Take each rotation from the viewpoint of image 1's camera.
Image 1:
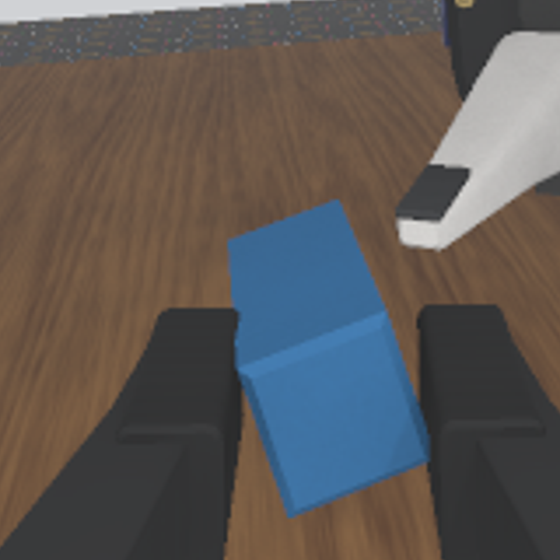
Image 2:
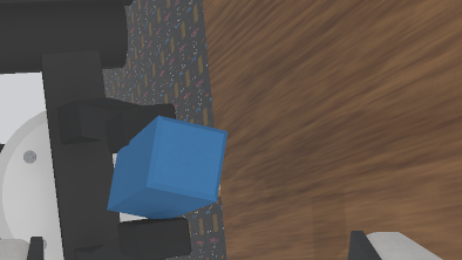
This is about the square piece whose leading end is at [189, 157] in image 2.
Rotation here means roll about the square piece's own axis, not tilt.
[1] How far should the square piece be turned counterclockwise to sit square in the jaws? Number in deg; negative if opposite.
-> -18

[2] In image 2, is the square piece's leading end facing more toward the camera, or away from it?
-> toward
